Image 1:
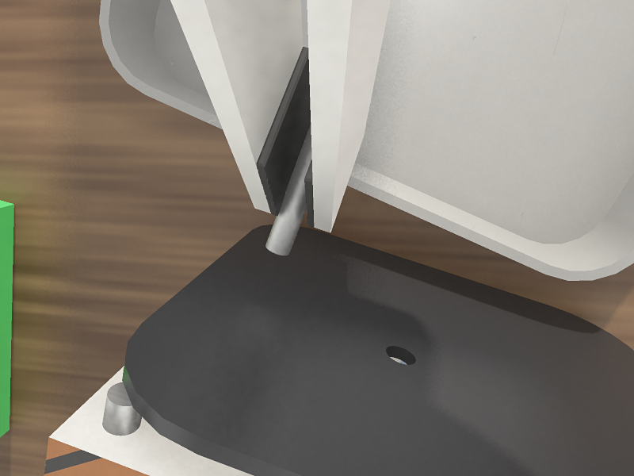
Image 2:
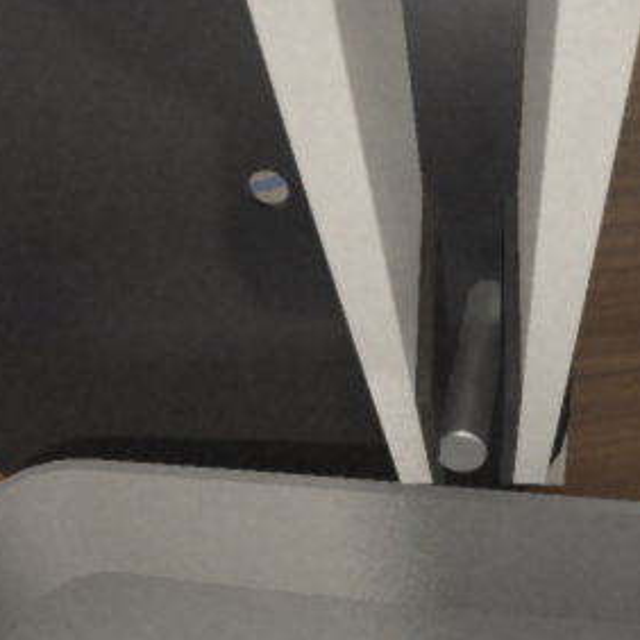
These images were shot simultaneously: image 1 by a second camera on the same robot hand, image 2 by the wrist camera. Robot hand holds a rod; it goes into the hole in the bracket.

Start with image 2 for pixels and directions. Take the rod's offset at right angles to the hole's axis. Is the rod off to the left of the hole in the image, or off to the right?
It's off to the right.
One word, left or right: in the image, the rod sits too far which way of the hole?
right
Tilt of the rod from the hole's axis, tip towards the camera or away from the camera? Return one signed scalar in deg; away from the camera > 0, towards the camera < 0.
-3
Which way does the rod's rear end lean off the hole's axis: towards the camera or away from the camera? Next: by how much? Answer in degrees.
away, 3°
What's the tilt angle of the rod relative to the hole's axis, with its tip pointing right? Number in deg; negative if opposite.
+5
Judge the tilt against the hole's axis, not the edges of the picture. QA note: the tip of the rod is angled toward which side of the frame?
Right
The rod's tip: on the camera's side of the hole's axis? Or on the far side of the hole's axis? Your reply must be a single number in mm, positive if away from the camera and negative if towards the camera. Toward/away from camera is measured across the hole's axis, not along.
+4.2
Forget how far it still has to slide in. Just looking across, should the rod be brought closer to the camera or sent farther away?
closer
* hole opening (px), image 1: (400, 355)
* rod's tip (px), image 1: (277, 250)
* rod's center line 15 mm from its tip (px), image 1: (301, 186)
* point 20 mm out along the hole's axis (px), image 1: (437, 259)
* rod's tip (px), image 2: (489, 296)
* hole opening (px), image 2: (266, 190)
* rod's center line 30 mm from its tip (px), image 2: (463, 436)
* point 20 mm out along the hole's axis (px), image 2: (229, 254)
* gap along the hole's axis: 6.9 mm
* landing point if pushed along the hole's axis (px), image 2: (489, 273)
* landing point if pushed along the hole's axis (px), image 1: (269, 278)
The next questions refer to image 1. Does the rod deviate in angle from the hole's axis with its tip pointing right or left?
left
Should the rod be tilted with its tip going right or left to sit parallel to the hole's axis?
right
